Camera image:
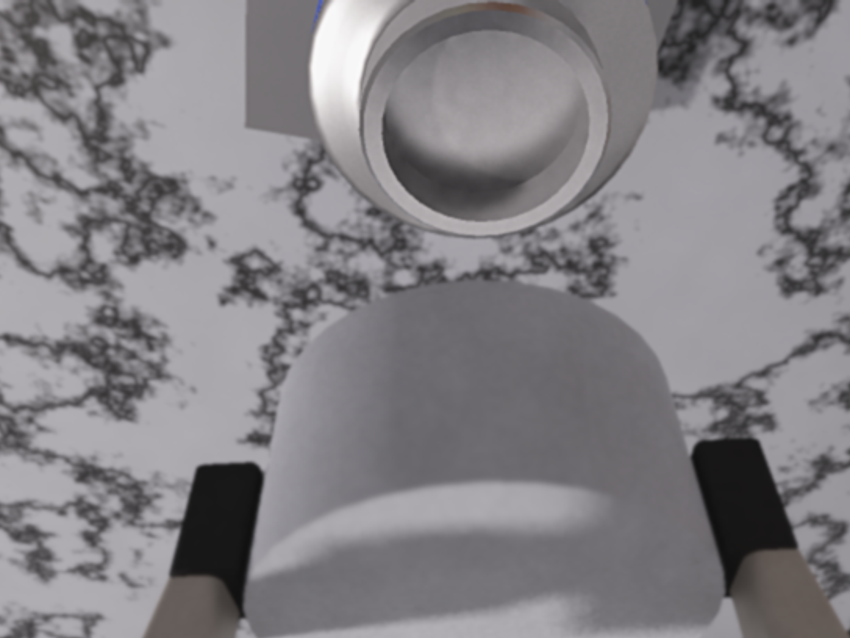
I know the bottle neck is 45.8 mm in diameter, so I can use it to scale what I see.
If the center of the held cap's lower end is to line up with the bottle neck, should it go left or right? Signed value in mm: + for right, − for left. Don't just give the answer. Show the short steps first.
Leading end at [474, 428], bottle neck at [485, 135]
Gap along the axis ≈ 63.1 mm
Pushed straight on, it lands at [460, 167]
Its miss has a component of 26.8 px left
Scale that way ≈ 5.44 px/mm
Offset = 26.8 / 5.44 = 4.9 mm
Answer: 4.9
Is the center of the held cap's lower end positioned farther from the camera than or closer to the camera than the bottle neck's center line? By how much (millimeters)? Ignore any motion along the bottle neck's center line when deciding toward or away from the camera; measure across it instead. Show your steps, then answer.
Leading end at [474, 428], bottle neck at [485, 135]
Gap along the axis ≈ 63.1 mm
Pushed straight on, it lands at [460, 167]
Its miss has a component of 29.5 px farther from the camera
Scale that way ≈ 4.88 px/mm
Offset = 29.5 / 4.88 = 6.0 mm
Answer: 6.0 mm farther
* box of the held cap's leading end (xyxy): [279, 278, 669, 531]
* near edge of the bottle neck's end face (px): [478, 10]
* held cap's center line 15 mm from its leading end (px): [479, 526]
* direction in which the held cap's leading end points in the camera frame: [-0.02, -0.73, 0.68]
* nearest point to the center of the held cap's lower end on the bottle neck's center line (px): [510, 394]
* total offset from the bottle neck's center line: 7.8 mm
